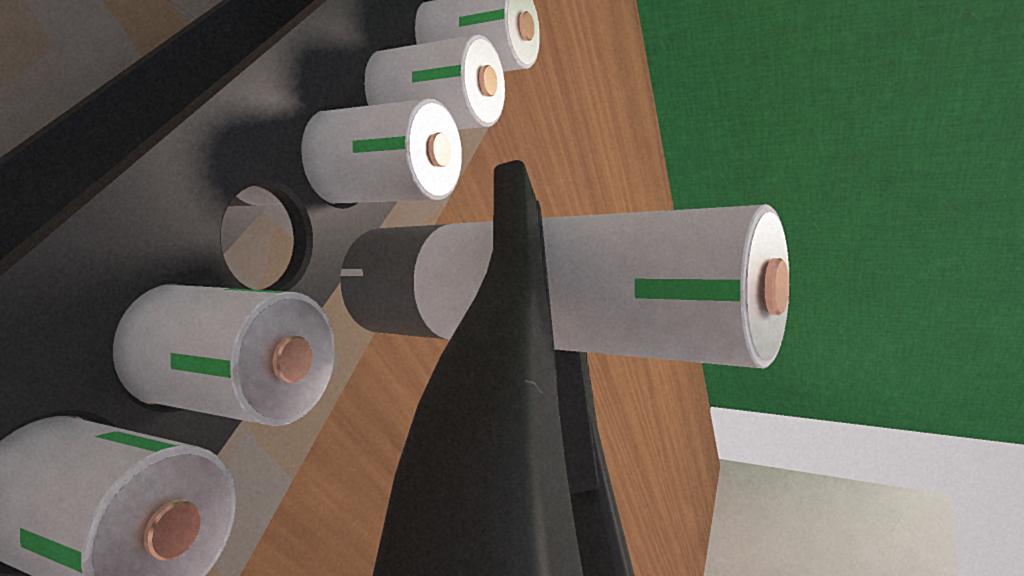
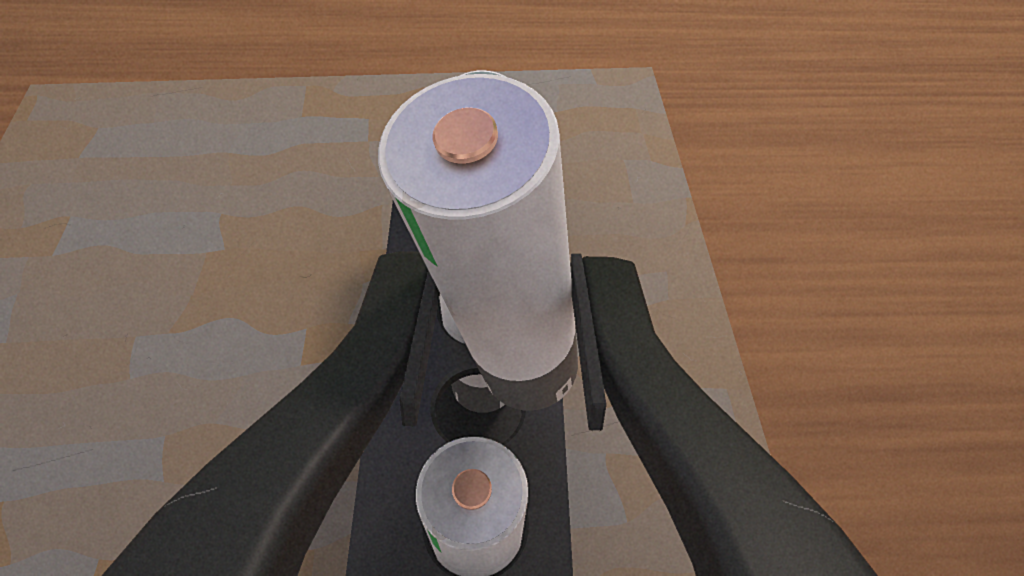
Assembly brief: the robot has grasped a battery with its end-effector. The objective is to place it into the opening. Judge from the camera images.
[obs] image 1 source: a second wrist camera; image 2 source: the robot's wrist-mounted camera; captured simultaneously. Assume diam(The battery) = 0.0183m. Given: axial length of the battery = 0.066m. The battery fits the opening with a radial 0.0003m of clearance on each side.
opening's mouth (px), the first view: x=270, y=238
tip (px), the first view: x=382, y=280
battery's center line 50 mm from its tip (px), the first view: x=646, y=284
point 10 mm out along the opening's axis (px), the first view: x=312, y=238
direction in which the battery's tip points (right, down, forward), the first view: [-0.79, -0.02, 0.61]
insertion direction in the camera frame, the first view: [-0.89, -0.04, 0.45]
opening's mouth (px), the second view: x=478, y=405
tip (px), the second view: x=530, y=364
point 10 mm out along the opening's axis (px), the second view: x=477, y=386
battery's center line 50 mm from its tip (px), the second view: x=489, y=221
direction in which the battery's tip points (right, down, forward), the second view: [0.12, 0.45, 0.88]
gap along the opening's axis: 19 mm
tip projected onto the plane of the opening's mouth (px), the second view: x=526, y=403
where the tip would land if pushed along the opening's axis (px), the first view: x=302, y=277
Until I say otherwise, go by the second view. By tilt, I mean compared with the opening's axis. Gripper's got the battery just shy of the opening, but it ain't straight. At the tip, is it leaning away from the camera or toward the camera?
Away
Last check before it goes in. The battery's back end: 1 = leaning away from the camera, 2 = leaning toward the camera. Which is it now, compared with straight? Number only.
2
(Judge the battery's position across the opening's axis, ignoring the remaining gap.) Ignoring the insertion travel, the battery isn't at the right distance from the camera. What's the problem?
It's too far from the camera.
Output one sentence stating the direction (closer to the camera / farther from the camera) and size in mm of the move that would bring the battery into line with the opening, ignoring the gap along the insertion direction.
Move it 1 mm closer to the camera.
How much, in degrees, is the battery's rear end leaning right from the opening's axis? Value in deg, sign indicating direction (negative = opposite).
-8.2
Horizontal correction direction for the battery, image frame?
left
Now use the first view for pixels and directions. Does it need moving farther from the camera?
No.
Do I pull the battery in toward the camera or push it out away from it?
Pull it in toward the camera, 8 mm.
